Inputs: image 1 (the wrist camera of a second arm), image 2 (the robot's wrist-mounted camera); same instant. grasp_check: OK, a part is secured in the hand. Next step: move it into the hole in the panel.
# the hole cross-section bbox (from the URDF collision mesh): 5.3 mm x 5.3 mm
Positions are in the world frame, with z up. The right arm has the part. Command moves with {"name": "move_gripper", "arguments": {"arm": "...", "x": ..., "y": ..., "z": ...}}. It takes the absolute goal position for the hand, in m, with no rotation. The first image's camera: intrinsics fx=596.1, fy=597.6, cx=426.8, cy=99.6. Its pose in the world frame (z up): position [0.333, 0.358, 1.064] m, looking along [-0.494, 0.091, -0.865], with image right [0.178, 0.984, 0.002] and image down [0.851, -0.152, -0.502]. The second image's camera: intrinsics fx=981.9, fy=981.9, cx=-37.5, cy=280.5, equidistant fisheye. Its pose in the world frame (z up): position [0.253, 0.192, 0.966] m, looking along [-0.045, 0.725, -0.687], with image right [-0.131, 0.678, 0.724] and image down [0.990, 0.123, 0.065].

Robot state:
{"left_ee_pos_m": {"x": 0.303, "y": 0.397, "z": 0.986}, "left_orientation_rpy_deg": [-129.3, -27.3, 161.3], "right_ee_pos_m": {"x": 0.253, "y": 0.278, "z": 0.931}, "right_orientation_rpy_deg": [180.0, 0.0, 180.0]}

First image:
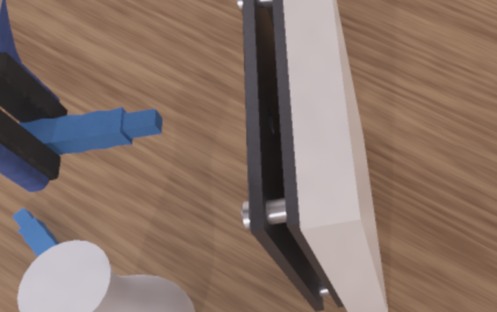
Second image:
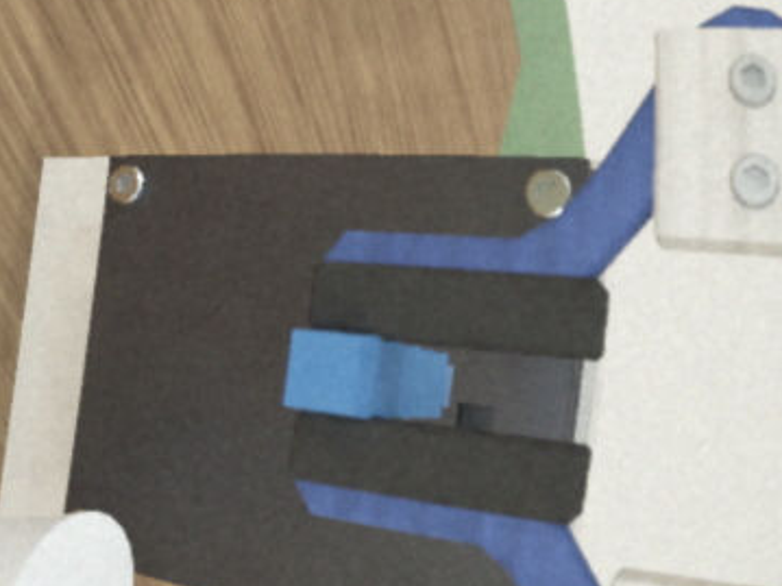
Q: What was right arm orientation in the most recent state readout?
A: [180.0, 0.0, 180.0]
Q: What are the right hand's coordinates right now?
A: {"x": 0.253, "y": 0.278, "z": 0.931}
